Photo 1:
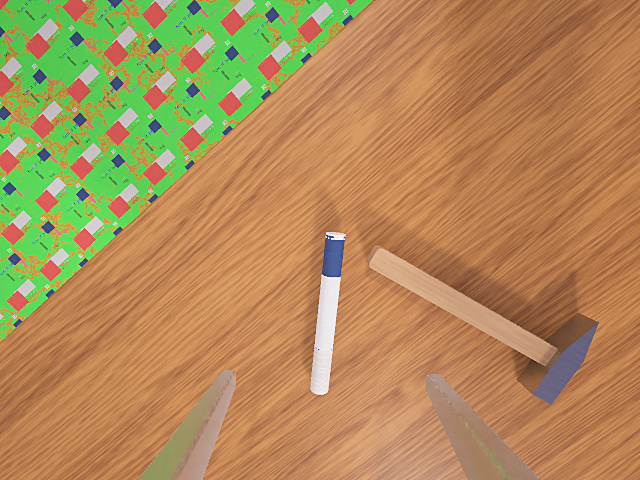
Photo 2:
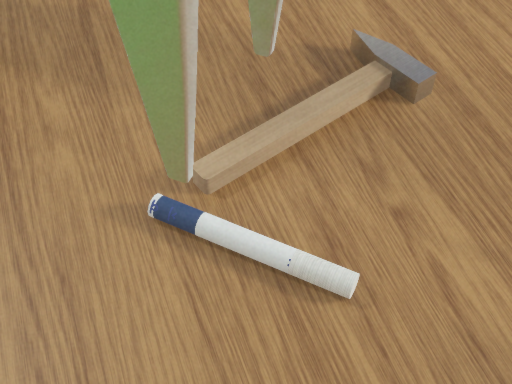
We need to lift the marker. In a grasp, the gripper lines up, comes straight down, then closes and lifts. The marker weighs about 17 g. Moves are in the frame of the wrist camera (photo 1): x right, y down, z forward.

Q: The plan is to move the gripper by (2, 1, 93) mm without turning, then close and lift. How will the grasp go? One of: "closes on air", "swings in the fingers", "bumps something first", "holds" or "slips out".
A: closes on air
